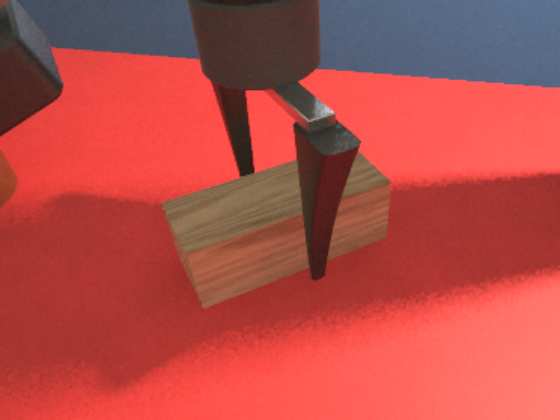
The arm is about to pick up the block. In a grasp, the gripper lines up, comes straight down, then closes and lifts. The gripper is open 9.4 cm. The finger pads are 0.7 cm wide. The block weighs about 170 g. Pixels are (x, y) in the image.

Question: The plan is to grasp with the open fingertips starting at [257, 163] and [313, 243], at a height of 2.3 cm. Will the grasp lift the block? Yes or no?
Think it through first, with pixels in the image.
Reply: Way in: clear.
The fingers overlap it by 2.2 cm from their tips.
Width at the pads: 5.0 cm
Once gripped, the pads press on it about 5° from head-on.
Weight: about 170 g
Center of mass: [280, 221], 0.9 cm horizontally from the middle of where it's gripped
The pads can hold that.
Answer: Yes
